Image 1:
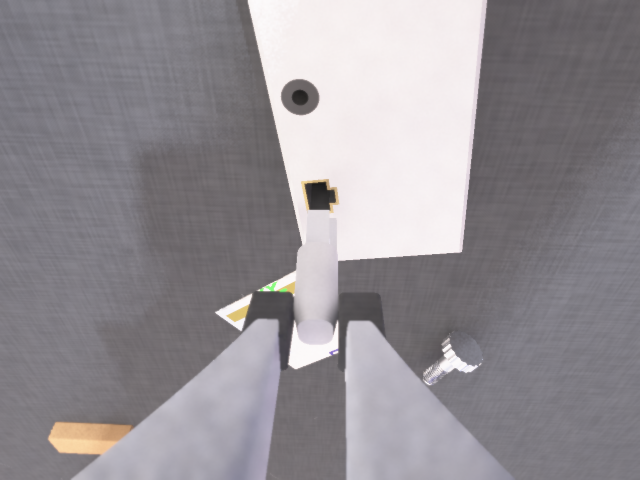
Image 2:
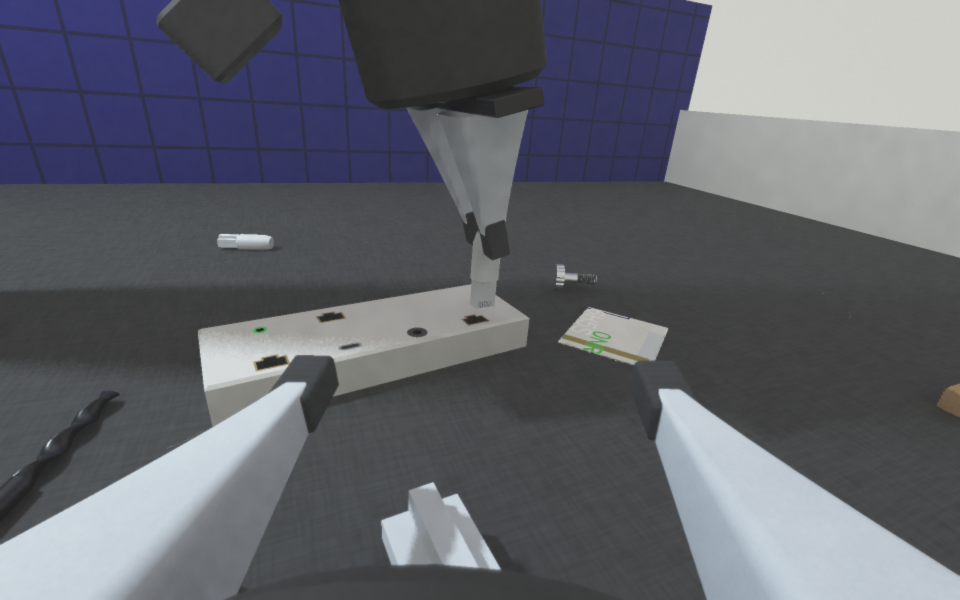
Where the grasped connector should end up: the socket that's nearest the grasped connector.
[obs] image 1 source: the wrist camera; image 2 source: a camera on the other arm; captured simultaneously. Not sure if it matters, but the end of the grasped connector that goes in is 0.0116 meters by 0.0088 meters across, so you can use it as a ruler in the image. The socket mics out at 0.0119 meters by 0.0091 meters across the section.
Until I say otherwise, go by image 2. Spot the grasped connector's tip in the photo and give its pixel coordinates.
[482, 305]

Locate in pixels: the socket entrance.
[475, 320]

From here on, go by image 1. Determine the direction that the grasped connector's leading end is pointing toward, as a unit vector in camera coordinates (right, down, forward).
[0.02, -0.70, 0.71]

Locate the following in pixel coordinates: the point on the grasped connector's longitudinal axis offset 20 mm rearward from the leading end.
[317, 271]

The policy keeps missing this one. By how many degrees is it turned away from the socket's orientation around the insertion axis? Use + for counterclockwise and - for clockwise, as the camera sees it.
-7°

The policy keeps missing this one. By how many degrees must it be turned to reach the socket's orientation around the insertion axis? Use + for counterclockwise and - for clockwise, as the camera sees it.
7°

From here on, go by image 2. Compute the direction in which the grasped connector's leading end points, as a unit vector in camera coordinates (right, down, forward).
[-0.08, 0.91, 0.40]

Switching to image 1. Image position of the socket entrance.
[317, 197]

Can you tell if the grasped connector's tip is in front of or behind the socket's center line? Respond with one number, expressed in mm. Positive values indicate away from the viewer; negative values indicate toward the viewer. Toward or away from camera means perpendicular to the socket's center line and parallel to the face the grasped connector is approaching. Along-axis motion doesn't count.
+3.8

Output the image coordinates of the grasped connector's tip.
[318, 223]

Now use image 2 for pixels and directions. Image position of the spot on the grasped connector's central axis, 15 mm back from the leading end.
[484, 279]

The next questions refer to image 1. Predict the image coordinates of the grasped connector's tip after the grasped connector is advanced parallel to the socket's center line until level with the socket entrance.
[319, 206]

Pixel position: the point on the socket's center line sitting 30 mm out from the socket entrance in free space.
[313, 265]

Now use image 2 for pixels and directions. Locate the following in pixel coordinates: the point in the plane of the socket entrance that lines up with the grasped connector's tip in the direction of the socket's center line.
[481, 318]

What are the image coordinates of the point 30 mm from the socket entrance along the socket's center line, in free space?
[478, 268]

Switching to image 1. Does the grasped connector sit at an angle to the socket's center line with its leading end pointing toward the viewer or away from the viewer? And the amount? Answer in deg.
1 deg toward

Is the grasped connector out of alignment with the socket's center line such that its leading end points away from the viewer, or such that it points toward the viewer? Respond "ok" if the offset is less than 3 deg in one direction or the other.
ok
